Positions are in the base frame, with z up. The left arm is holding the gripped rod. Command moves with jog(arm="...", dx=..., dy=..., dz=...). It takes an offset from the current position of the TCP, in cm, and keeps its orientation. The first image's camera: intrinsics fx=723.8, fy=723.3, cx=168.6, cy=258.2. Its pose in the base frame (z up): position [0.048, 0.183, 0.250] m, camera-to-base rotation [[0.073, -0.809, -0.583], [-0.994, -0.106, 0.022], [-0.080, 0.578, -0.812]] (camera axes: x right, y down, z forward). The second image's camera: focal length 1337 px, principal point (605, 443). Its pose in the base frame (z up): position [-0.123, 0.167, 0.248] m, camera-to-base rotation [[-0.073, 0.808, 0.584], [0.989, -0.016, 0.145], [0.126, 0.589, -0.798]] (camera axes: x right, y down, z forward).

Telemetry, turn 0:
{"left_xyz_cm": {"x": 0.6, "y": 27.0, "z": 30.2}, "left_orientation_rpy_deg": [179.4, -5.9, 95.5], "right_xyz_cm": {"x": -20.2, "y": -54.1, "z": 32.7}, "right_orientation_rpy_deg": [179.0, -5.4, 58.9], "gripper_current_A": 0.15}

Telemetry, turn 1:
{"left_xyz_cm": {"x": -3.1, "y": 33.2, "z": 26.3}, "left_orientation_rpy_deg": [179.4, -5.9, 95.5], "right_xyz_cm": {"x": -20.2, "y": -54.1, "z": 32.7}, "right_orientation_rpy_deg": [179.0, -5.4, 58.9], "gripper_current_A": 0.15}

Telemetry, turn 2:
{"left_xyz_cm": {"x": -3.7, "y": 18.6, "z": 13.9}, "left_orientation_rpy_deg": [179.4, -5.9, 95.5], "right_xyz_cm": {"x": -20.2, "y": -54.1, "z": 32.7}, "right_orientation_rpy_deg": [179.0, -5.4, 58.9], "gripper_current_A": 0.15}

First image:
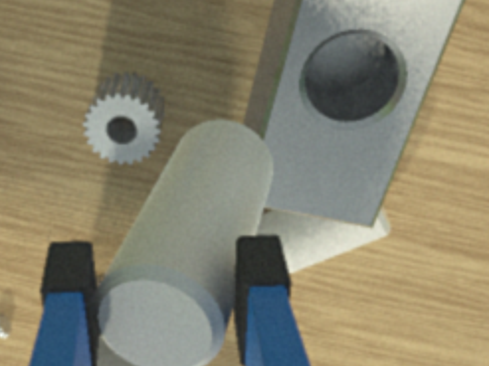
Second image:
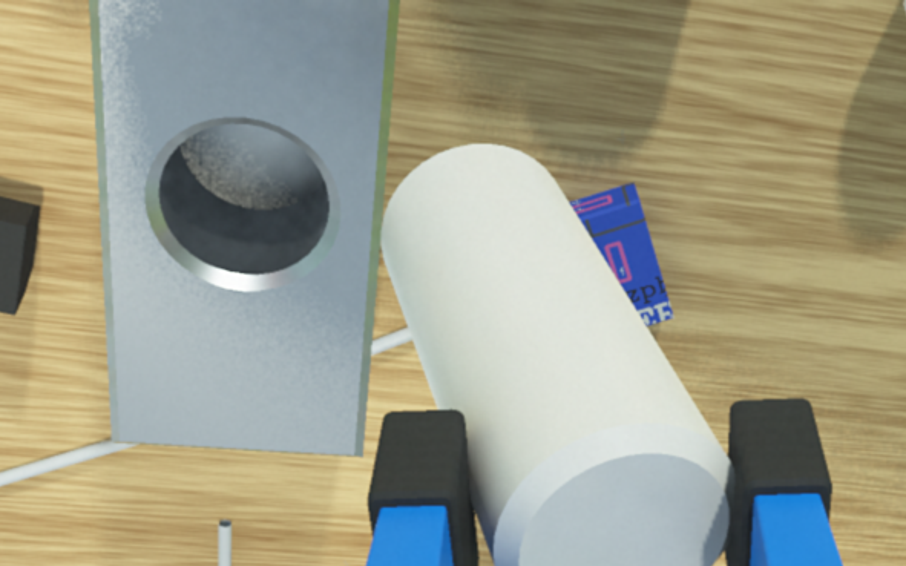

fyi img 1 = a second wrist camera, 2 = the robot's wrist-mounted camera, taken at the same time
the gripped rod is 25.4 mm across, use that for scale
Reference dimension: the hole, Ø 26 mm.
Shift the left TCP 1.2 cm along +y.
jog(arm="left", dx=0.0, dy=1.2, dz=0.0)
